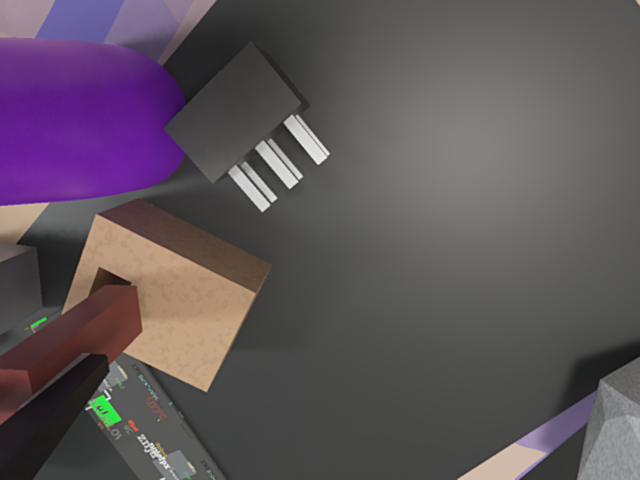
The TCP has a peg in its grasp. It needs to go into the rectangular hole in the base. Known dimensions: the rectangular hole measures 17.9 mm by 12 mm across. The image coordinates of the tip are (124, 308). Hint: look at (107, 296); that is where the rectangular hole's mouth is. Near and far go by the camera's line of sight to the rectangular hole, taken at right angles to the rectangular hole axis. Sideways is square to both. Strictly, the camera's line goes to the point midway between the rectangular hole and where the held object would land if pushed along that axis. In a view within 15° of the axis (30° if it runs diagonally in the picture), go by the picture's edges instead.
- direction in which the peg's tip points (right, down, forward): [0.08, -0.28, 0.96]
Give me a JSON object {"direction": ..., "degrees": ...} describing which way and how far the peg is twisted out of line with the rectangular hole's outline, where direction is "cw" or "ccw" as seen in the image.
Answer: {"direction": "ccw", "degrees": 27}
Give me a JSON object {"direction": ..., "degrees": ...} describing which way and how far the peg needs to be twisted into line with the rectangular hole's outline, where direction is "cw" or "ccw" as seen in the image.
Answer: {"direction": "cw", "degrees": 27}
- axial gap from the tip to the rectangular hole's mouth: 6.7 mm
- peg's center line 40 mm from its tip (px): (35, 382)
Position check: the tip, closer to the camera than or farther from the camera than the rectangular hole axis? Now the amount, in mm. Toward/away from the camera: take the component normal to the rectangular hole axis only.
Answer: closer, 7.1 mm
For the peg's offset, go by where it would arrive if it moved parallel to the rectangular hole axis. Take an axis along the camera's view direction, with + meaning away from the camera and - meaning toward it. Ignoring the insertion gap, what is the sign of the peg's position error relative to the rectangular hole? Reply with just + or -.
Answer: -
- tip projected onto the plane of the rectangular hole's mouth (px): (134, 299)
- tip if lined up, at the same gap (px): (95, 304)
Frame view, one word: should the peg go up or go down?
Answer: up
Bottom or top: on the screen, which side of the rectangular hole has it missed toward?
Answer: bottom
